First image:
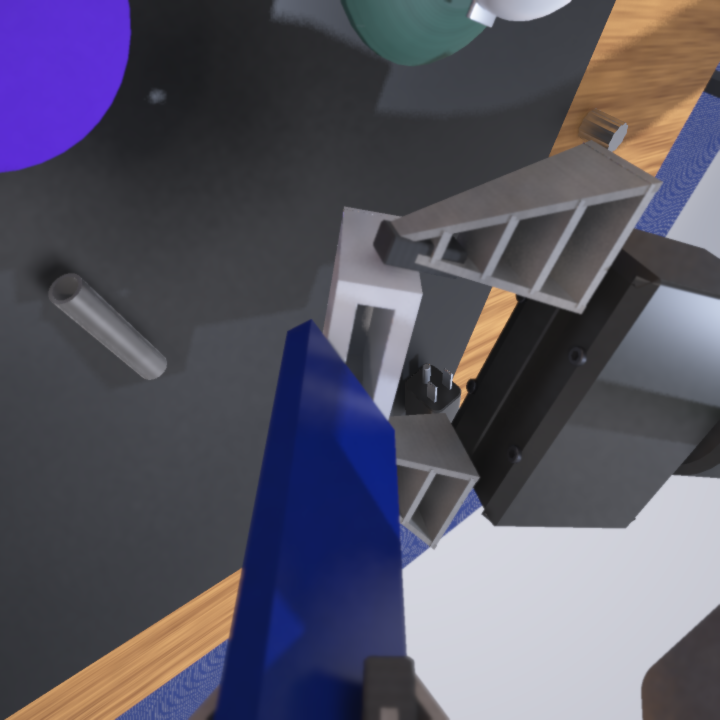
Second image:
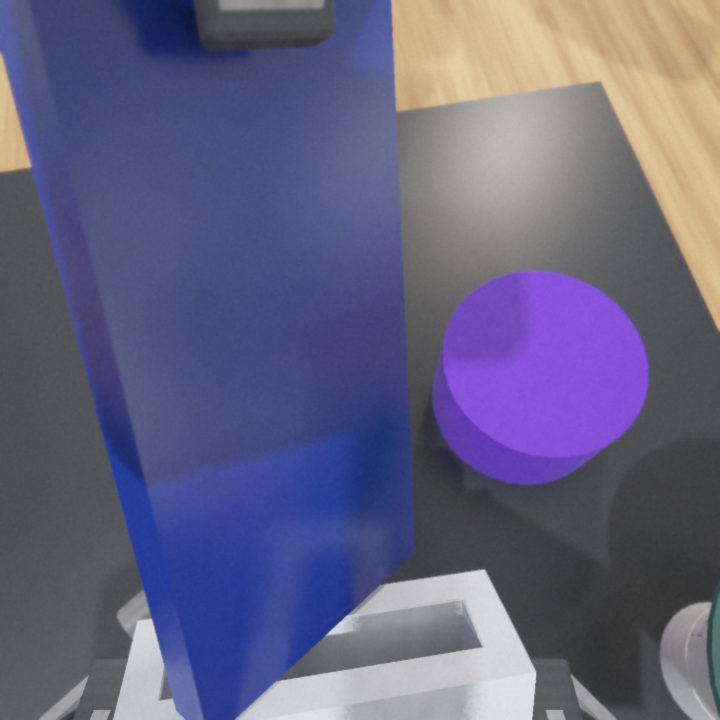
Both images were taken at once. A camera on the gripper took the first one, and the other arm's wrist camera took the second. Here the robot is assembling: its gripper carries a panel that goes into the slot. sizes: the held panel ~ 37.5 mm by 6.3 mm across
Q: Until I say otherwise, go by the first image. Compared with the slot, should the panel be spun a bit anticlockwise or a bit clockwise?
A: clockwise

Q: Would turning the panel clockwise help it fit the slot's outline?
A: Yes.

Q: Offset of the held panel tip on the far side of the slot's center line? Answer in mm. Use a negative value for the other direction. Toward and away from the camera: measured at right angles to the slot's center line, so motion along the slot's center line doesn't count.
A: 0.7

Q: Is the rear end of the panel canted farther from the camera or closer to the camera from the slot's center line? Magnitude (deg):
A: farther, 1°

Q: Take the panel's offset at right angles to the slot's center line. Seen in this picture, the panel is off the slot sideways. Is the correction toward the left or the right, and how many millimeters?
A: Toward the right, 3.6 mm

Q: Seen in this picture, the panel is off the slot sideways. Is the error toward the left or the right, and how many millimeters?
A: Toward the left, 3.6 mm
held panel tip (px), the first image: [344, 383]
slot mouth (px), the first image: [360, 379]
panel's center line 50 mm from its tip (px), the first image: [335, 572]
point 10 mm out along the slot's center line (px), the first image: [359, 407]
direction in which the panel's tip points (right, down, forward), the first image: [0.00, -0.60, 0.80]
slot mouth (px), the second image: [323, 644]
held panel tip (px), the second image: [312, 622]
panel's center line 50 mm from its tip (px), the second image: [262, 244]
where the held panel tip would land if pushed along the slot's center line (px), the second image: [312, 625]
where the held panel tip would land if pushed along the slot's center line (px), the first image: [344, 381]

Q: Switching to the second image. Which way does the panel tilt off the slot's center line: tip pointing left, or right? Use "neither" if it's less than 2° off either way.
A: neither
